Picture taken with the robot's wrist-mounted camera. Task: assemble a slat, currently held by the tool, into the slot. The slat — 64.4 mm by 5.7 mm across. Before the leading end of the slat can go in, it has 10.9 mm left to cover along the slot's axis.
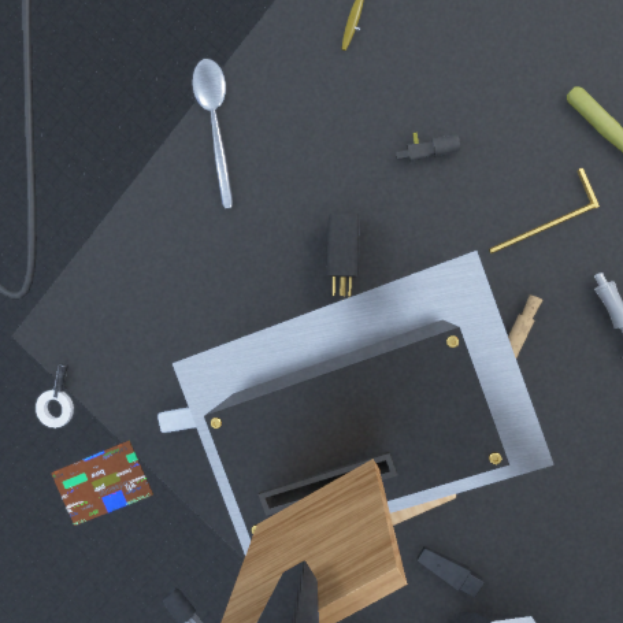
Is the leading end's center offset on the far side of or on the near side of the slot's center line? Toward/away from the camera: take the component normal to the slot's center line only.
Far side
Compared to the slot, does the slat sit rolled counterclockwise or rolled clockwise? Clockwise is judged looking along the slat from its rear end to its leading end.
Counterclockwise
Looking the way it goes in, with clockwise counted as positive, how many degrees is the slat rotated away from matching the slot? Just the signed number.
-10
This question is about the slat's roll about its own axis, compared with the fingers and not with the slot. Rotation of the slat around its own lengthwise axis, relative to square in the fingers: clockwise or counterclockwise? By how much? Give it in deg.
1° clockwise
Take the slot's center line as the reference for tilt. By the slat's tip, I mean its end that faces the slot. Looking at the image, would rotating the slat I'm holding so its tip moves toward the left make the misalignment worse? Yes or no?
Yes
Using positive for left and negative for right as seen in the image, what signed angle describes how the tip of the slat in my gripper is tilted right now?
4°
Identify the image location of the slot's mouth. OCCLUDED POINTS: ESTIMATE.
(326, 485)
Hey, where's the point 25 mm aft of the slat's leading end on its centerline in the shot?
(314, 523)
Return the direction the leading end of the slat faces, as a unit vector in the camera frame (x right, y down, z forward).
[0.05, -0.04, 1.00]
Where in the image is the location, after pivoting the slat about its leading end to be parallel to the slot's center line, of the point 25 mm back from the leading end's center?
(310, 524)
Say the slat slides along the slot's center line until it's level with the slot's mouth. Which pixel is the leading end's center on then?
(320, 486)
